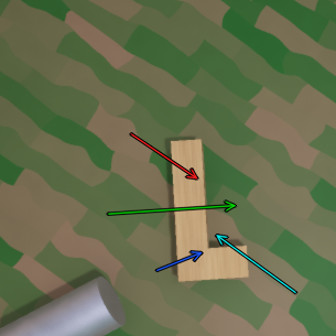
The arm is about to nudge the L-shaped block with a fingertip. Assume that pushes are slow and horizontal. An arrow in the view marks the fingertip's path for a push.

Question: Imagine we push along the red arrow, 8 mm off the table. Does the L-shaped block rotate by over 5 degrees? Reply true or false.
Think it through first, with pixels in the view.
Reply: The push goes from (131, 134) to (196, 178).
In the view, it goes mostly right.
The center of mass is at (199, 221).
The push's line passes above the center of mass.
Pushing right, above the center of mass, turns it clockwise.
Answer: true
